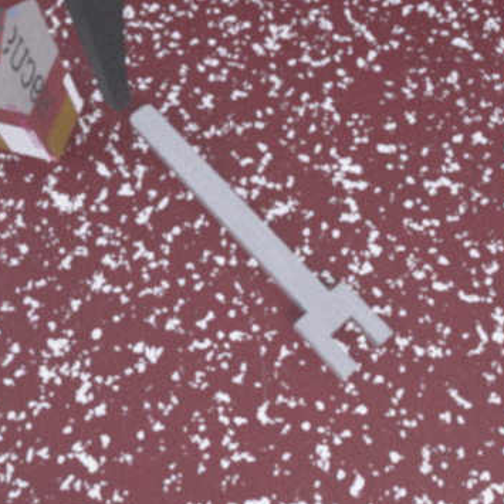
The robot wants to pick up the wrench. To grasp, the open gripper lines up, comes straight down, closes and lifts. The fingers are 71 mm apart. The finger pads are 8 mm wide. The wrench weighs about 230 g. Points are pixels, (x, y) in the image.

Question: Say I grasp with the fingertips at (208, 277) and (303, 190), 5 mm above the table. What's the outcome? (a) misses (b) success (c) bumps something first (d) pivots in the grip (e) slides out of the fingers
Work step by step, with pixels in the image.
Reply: Way in: clear.
The fingers overlap it by 4 mm from their tips.
Width at the pads: 15 mm
Once gripped, the pads press on it head-on.
Weight: about 230 g
Center of mass: (255, 237), 1 mm horizontally from the middle of where it's gripped
The pads can hold that.
Answer: b
